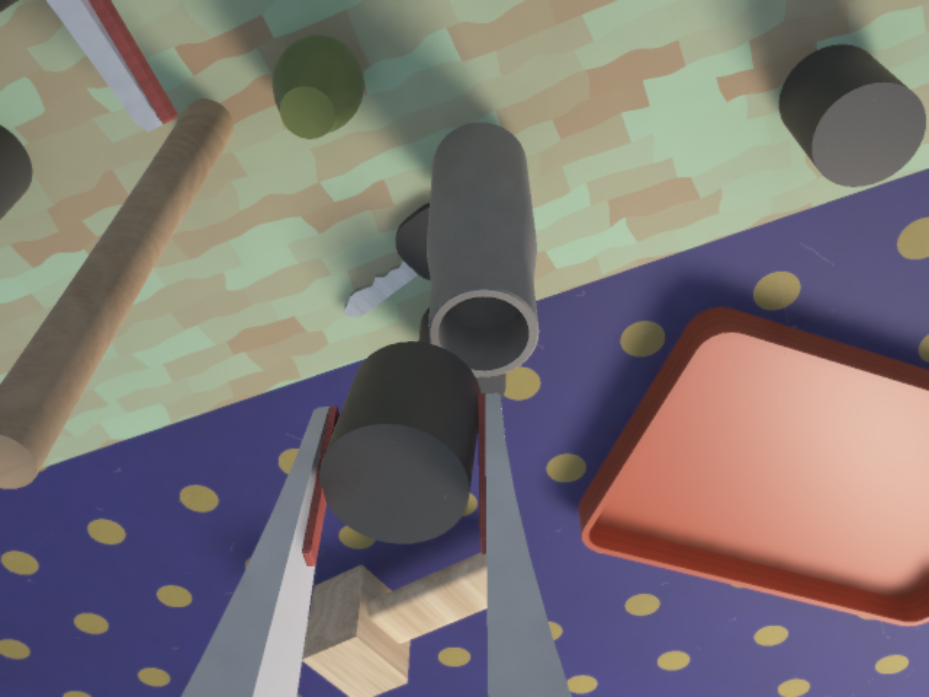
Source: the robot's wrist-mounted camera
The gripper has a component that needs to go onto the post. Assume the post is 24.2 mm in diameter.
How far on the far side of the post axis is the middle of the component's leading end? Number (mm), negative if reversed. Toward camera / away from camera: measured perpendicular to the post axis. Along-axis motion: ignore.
+9.1
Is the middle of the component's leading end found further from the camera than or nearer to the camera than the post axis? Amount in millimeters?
Further, 9.1 mm
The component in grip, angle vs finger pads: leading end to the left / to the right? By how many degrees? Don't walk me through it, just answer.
Right, 4°
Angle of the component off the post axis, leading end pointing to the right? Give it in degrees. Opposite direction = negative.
+5
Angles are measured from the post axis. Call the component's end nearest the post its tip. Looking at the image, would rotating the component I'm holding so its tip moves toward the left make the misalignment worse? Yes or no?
No
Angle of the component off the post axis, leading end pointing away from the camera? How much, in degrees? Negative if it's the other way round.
+6
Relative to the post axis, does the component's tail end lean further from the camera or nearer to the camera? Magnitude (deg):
Nearer, 6°
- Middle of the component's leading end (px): [416, 397]
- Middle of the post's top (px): [483, 334]
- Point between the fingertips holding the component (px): [408, 406]
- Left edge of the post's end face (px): [430, 333]
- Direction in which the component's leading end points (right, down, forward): [0.09, -0.50, 0.86]
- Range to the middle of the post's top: 19.0 cm
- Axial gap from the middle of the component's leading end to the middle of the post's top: 11.1 mm
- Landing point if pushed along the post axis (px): [419, 365]
